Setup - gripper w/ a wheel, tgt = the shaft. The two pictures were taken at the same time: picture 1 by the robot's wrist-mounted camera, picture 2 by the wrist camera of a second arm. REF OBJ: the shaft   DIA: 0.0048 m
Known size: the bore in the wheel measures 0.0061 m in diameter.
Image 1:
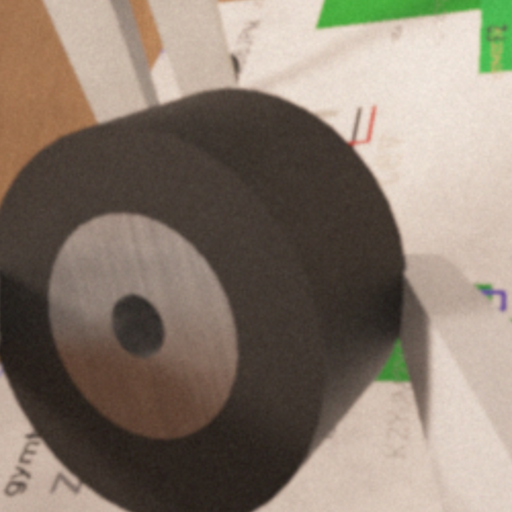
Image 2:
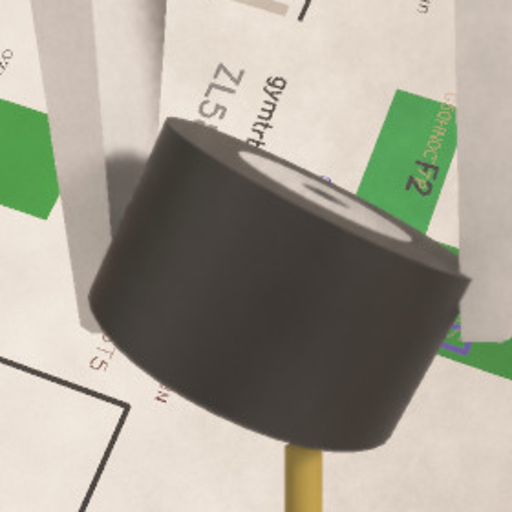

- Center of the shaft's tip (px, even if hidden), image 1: (210, 273)
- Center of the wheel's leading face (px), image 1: (248, 252)
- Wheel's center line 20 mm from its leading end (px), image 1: (147, 319)
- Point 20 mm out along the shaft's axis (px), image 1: (204, 354)
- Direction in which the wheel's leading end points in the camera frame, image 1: [0.48, -0.09, 0.87]
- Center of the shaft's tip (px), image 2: (303, 446)
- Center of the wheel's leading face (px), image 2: (243, 361)
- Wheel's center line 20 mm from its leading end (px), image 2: (320, 208)
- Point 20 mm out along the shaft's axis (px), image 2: (303, 284)
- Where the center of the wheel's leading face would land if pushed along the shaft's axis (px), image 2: (243, 455)
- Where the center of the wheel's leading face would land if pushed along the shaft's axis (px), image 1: (248, 216)
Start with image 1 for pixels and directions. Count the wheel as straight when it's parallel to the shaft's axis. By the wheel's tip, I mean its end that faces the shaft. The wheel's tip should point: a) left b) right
a
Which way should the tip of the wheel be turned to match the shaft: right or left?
Left
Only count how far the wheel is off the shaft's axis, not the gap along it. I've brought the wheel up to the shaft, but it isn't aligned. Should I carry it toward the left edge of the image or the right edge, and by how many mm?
The left edge, 4 mm
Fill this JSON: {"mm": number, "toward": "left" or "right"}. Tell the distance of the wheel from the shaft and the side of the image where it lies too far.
{"mm": 4, "toward": "right"}
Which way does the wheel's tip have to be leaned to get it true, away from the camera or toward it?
Toward
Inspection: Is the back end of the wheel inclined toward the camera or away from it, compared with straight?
The back end is inclined 2° toward the camera.
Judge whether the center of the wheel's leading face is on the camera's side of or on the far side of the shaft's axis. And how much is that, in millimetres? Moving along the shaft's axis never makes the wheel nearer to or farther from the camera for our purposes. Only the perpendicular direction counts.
Camera's side, 8 mm
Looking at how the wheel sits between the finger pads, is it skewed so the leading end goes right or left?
Right
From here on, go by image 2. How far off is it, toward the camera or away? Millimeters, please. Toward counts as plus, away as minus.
+5 mm
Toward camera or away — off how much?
5 mm toward the camera.
